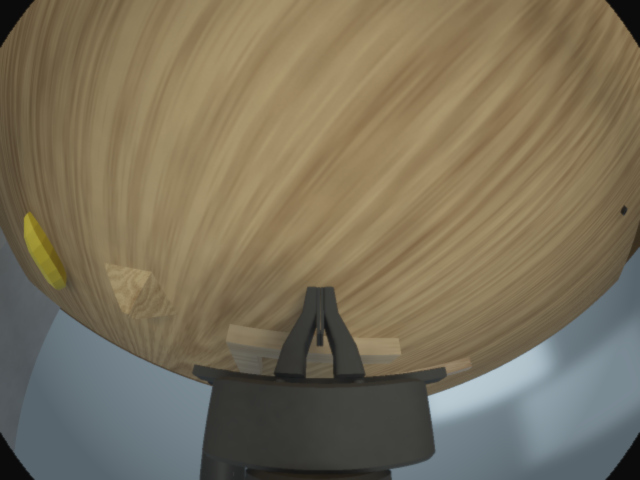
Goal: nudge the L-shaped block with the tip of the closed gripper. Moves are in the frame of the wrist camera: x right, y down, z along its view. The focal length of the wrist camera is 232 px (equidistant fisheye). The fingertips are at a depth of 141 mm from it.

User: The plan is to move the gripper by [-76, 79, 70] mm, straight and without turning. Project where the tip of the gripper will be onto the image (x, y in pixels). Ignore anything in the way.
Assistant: [246, 350]

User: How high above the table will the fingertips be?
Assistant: 4 mm

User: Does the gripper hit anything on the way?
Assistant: Yes.

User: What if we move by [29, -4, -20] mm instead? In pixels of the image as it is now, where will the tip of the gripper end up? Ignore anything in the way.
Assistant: [374, 296]

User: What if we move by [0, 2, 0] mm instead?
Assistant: [320, 299]

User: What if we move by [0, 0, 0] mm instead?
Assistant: [320, 295]

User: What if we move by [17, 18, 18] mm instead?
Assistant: [344, 313]

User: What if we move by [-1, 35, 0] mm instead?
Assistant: [319, 346]
